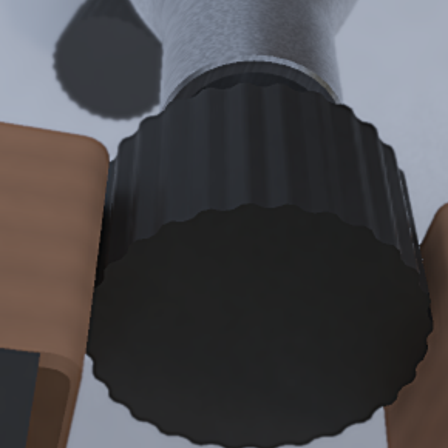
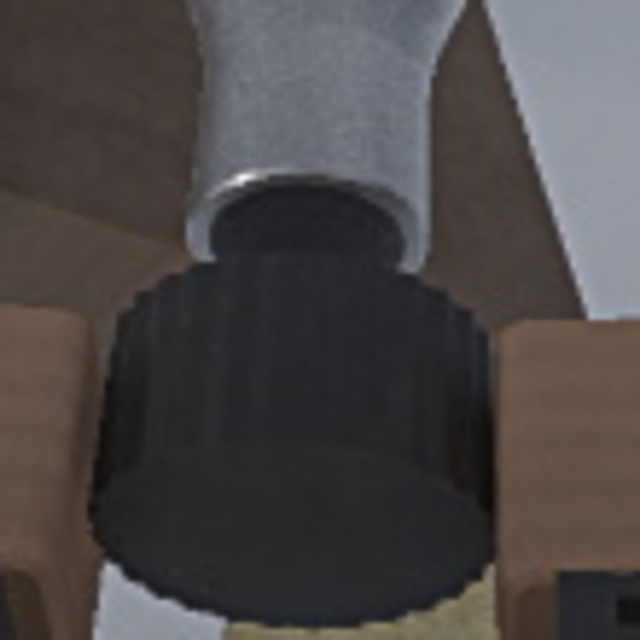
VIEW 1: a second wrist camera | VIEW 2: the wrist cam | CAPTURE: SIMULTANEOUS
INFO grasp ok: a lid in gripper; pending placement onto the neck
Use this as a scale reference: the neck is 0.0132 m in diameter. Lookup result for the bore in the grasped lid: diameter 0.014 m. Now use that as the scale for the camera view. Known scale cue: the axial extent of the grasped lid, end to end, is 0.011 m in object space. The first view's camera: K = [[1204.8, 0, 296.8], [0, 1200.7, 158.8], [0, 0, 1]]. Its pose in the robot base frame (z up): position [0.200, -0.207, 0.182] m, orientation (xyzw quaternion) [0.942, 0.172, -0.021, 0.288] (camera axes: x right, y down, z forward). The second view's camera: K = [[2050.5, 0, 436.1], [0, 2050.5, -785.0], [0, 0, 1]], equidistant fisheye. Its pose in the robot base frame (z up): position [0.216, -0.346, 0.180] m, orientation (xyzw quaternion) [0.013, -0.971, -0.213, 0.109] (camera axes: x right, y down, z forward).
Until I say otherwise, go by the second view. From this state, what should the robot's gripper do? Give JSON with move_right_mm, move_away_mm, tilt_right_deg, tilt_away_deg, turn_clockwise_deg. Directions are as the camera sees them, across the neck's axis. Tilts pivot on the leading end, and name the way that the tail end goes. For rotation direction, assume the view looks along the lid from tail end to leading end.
{"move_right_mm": -0.2, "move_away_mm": 0.0, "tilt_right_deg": 0, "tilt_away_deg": 0, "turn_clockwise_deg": 0}
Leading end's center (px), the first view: [253, 211]
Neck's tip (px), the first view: [252, 137]
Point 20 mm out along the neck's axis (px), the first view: [261, 345]
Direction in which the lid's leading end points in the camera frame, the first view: [-0.05, -0.61, 0.79]
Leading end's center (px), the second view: [302, 361]
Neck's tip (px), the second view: [306, 244]
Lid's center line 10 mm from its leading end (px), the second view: [293, 520]
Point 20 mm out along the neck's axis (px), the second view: [288, 552]
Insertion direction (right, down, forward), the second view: [0.00, -0.40, 0.92]
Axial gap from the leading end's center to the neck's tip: 8.1 mm
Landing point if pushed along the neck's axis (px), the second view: [309, 244]
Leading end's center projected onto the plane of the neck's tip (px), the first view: [250, 137]

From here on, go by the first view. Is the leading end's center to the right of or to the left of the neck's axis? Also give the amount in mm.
Left, 0.2 mm
